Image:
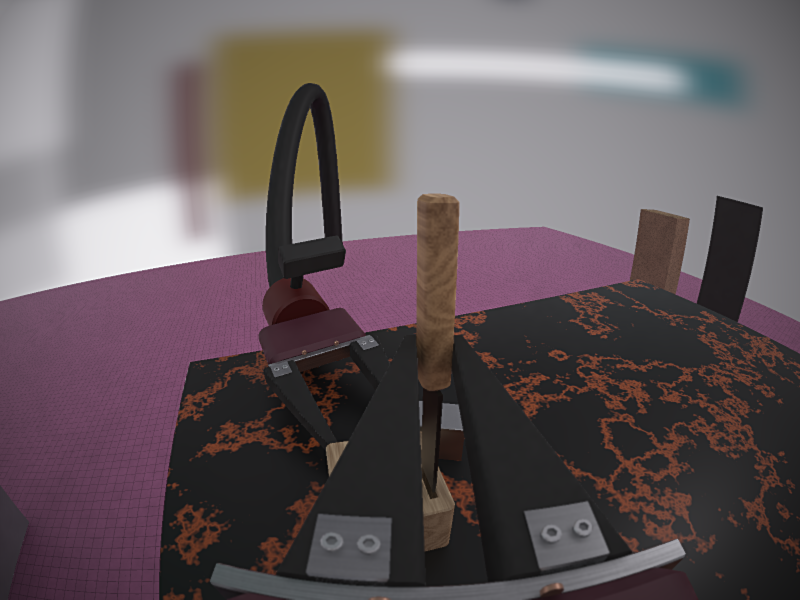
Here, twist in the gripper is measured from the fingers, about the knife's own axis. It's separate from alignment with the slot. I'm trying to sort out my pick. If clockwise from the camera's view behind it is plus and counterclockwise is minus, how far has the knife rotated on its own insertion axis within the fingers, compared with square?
-14°
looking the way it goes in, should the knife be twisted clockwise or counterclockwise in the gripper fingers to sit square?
clockwise
